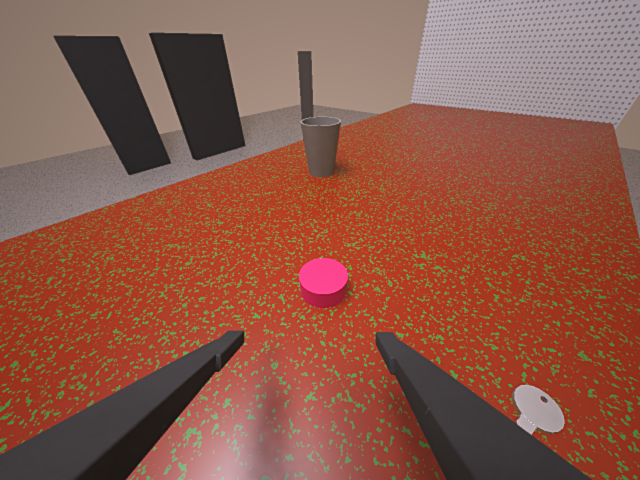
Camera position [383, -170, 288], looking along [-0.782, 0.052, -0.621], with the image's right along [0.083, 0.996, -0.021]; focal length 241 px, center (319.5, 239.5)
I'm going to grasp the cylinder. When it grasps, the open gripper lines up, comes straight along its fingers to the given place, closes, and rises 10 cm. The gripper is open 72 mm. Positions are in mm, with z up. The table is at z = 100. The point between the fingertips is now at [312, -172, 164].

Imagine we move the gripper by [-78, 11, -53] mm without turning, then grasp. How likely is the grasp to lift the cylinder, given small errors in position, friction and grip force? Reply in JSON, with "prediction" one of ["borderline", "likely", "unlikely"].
{"prediction": "borderline"}
